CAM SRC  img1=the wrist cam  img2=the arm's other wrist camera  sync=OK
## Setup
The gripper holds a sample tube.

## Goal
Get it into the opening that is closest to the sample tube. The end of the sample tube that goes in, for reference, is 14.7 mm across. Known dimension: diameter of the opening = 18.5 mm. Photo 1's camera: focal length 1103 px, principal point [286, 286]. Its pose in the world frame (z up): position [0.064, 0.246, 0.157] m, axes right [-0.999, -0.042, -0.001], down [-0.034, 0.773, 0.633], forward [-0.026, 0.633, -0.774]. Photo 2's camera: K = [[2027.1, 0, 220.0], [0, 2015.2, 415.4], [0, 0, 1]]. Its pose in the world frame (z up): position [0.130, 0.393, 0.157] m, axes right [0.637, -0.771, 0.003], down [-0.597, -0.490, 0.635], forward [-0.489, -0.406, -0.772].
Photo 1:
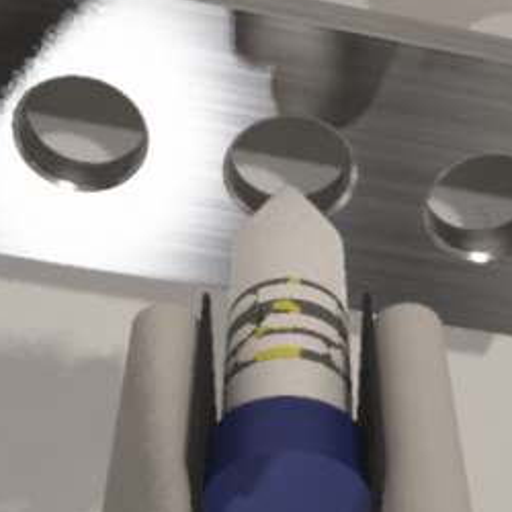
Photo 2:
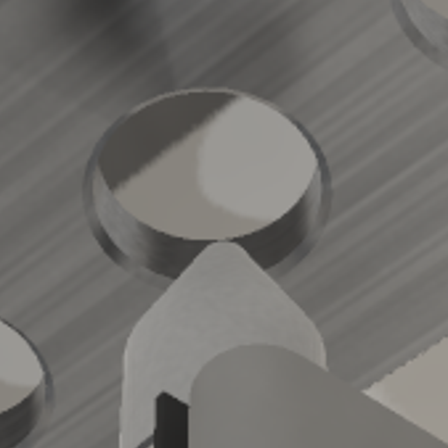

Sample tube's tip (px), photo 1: [288, 196]
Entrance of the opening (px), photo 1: [289, 173]
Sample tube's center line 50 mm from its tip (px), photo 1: [287, 462]
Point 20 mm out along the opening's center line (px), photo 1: [289, 255]
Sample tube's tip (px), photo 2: [223, 260]
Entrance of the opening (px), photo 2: [207, 196]
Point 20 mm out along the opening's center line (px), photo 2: [206, 347]
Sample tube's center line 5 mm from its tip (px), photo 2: [224, 298]
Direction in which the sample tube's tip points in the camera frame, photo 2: [-0.01, -0.64, 0.77]
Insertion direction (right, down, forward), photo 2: [0.00, -0.64, 0.77]
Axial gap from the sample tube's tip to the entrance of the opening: 8.1 mm
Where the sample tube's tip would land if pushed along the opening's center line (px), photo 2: [223, 203]
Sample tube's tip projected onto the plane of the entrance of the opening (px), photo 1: [288, 165]
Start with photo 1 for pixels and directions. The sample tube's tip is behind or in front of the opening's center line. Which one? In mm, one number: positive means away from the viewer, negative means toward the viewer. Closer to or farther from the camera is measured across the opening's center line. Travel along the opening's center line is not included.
-1.4
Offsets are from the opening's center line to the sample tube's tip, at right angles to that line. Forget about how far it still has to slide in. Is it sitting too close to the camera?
Yes
